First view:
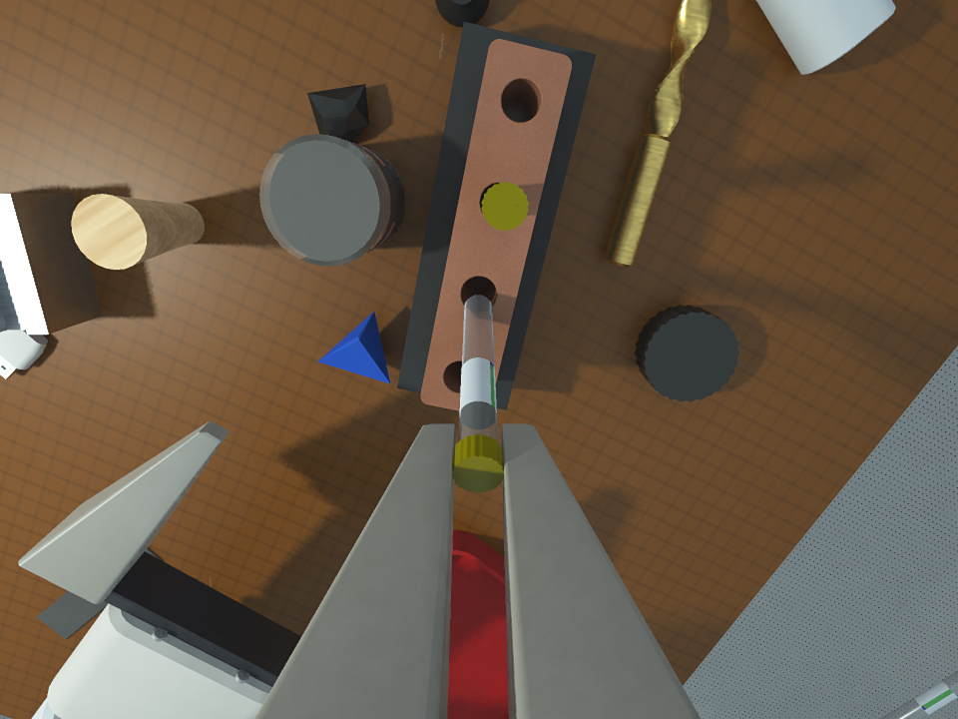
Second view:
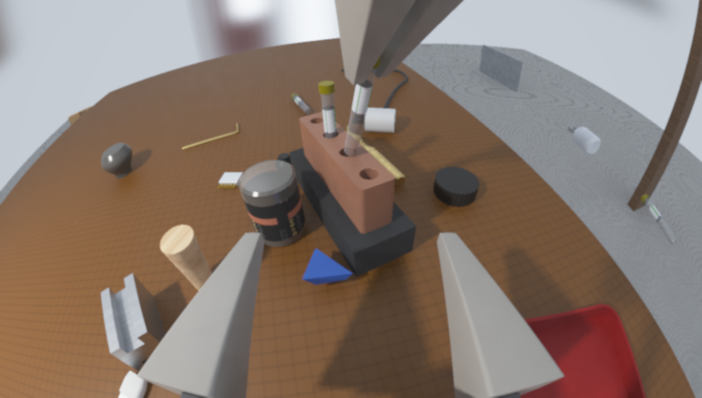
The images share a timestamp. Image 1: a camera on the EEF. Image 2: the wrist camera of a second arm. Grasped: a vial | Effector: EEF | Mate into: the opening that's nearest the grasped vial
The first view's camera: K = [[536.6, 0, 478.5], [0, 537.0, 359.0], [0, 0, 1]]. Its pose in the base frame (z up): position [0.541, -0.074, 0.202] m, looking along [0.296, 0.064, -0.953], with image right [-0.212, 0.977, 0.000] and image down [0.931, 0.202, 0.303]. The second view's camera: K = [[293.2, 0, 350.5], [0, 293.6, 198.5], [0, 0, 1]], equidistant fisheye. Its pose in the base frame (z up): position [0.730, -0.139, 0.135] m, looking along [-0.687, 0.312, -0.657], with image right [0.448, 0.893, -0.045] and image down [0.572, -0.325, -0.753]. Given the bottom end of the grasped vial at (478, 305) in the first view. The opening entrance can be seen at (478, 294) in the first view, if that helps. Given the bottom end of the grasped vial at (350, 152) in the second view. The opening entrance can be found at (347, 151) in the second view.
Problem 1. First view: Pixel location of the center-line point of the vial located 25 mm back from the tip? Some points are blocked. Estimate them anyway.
(478, 347)
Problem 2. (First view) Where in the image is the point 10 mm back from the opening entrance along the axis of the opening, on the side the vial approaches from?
(478, 300)
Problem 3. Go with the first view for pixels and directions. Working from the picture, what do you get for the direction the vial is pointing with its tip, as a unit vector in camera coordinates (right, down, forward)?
[0.00, -0.57, 0.82]
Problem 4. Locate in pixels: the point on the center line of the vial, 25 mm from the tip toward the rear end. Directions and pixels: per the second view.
(356, 124)
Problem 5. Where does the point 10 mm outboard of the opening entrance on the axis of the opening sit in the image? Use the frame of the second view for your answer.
(347, 139)
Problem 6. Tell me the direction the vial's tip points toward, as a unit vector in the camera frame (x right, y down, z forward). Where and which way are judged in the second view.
[-0.14, 0.58, 0.80]
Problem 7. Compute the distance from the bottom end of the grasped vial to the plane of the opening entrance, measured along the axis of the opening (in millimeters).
1.3
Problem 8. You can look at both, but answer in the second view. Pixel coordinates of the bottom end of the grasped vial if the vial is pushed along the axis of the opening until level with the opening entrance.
(350, 153)
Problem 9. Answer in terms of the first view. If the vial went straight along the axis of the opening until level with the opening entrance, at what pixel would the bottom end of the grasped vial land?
(478, 305)
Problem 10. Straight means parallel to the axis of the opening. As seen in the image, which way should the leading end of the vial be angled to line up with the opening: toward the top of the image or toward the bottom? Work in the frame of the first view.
bottom
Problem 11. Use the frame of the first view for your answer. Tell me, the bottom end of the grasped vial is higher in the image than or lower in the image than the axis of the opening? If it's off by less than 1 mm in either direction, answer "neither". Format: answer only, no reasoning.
Lower
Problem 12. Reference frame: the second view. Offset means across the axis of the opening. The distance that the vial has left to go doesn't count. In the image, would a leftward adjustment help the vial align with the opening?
Yes
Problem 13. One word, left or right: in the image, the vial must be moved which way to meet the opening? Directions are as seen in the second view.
left
